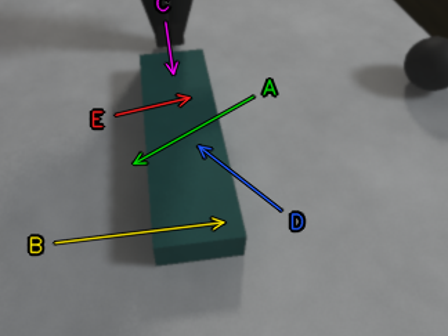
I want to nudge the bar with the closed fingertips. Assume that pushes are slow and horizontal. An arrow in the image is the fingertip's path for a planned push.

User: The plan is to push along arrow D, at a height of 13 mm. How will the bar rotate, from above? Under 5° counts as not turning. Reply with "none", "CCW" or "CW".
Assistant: CW
